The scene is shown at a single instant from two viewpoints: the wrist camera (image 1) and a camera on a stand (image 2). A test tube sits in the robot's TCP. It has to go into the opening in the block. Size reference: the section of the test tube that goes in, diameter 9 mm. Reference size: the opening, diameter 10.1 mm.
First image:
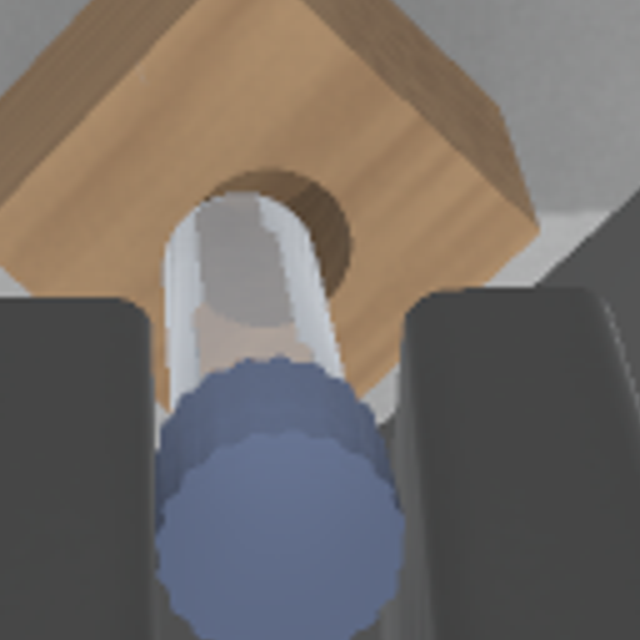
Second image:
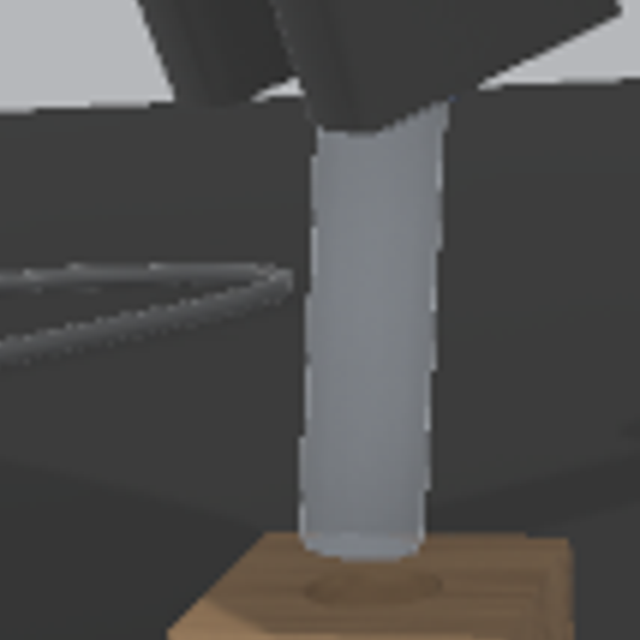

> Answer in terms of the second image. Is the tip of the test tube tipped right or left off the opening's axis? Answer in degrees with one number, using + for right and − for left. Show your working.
Tip at (361, 546)
20 mm back along its center line: (373, 272)
If it were straight, that would be at (346, 274)
The difference has a component of 27.6 px right
At about 14.09 px/mm, that's 27.6 / 14.09 = 2.0 mm
Its rear end leans asin(2.0 / 20) = 6° that way, so its tip points left
Answer: -6
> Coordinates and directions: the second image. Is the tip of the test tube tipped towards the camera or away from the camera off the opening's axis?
Towards
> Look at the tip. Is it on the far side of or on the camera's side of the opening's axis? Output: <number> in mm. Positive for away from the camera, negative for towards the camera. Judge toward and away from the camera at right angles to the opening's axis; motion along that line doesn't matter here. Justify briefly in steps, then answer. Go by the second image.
The second image: tip at (361, 546), opening at (372, 587)
The first image: tip at (238, 263), opening at (267, 249)
Let g be the gap along the axis, d the offset away from the second image's camera, and s the offset to the right in the second image
s ≈ -0.7 mm
In the second image it looks 3.0 mm out along the axis: 0.96 g + 0.29 d = 3.0
In the first image it looks -1.8 mm across the axis (right is positive): -0.81 d + 0.59 s = -1.8
Solving: g = 2.6 mm, d = 1.7 mm
Answer: 1.7
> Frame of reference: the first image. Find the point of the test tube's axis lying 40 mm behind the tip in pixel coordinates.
(277, 527)
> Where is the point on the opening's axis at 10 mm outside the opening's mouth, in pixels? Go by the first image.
(275, 319)
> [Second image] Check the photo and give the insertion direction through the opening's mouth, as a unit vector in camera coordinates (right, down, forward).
[0.04, 0.98, 0.21]
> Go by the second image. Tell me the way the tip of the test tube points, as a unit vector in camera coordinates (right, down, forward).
[-0.05, 0.99, 0.16]
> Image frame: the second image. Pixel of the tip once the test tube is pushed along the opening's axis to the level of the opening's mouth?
(363, 581)
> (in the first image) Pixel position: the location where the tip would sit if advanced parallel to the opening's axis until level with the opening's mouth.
(236, 246)
